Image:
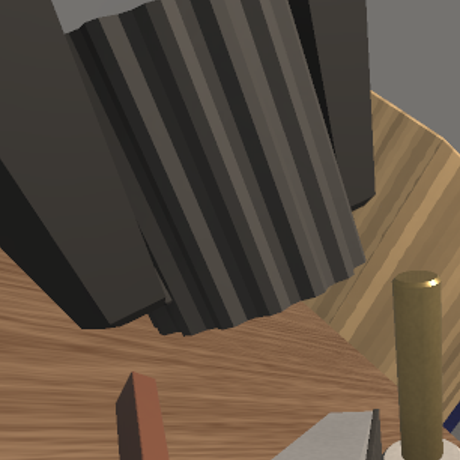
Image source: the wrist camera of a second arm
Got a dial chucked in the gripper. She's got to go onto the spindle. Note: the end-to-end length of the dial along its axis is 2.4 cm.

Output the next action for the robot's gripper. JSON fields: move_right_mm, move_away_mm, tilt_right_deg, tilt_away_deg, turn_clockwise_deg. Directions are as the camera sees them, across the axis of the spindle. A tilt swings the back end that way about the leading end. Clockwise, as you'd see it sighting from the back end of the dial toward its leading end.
{"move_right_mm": 18.1, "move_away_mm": 11.1, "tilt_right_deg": 13, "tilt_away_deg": -3, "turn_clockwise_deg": 0}
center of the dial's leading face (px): (261, 288)
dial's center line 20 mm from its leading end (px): (177, 78)
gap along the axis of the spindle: 3.3 mm
